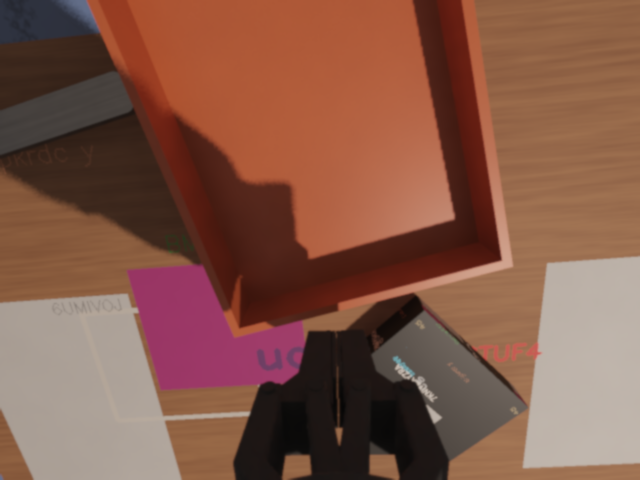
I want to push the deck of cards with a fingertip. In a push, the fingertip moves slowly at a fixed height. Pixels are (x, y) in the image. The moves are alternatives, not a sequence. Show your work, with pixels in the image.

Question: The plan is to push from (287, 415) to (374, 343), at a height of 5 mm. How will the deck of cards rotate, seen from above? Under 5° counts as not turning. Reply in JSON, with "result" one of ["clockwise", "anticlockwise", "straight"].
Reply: Center of mass: (430, 384)
Looking along the push, its line passes 39 mm left of the center of mass.
Pushing on the left turns it clockwise.
Answer: {"result": "clockwise"}

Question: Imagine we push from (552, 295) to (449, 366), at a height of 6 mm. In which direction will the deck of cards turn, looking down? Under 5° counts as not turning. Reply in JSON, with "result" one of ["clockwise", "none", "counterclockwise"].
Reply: Center of mass: (430, 384)
The line of the push goes through the center of mass.
That leaves almost no lever to turn it.
Answer: {"result": "none"}
